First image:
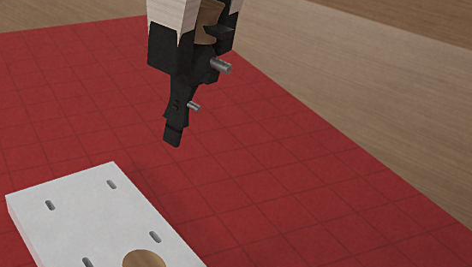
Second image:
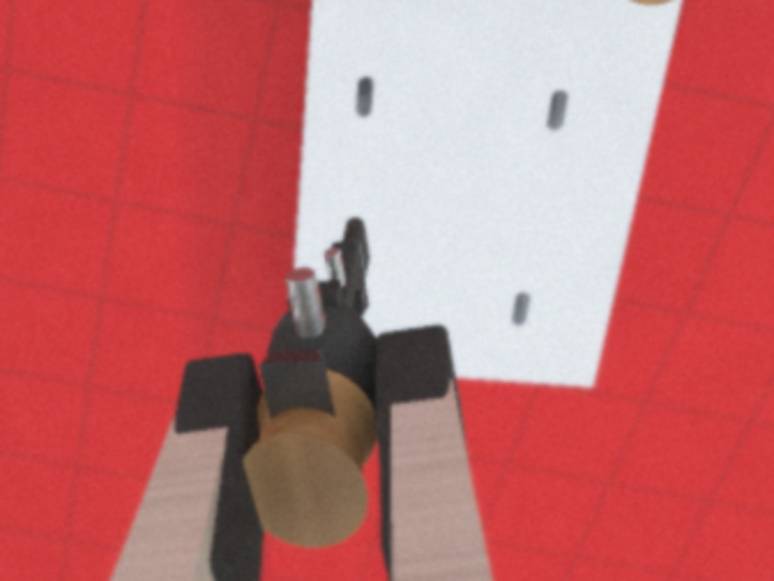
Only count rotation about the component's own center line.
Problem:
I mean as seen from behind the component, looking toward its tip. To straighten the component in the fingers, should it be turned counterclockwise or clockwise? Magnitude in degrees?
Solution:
Counterclockwise, 2 deg

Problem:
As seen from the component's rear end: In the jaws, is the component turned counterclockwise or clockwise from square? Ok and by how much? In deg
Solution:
Clockwise, 2 deg

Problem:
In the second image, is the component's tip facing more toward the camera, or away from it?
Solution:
Away
